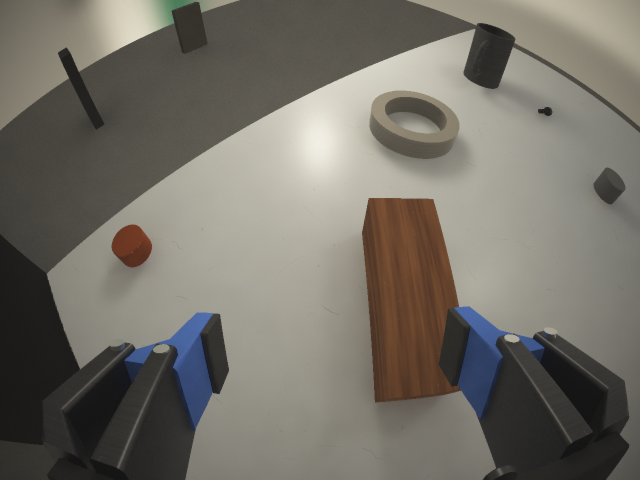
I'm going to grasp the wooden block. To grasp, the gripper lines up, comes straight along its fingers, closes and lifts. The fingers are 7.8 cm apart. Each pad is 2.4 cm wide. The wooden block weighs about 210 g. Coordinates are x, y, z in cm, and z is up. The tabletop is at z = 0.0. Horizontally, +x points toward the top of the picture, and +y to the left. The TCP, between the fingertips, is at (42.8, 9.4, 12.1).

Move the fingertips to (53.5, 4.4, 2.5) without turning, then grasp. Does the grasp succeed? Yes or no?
Yes

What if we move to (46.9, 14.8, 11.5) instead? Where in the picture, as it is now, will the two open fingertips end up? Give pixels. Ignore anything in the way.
(134, 251) and (297, 250)

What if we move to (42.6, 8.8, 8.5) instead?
(257, 367) and (426, 361)

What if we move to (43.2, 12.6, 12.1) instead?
(149, 326) and (355, 331)

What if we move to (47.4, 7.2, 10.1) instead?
(294, 259) and (454, 256)

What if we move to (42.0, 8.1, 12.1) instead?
(258, 367) and (476, 355)

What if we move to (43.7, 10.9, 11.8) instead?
(191, 320) and (399, 319)

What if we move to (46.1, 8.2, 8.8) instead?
(274, 295) and (432, 290)
